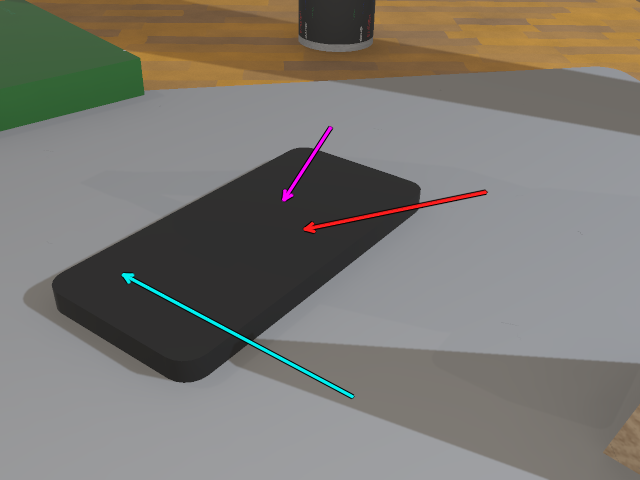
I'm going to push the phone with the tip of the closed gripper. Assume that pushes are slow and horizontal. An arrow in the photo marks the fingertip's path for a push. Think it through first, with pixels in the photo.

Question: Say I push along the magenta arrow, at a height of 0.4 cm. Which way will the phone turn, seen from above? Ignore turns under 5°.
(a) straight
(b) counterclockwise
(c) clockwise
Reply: Center of mass: (257, 238)
Path: (330, 127) to (284, 199)
The line of the push goes through the center of mass.
That leaves almost no lever to turn it.
Answer: a
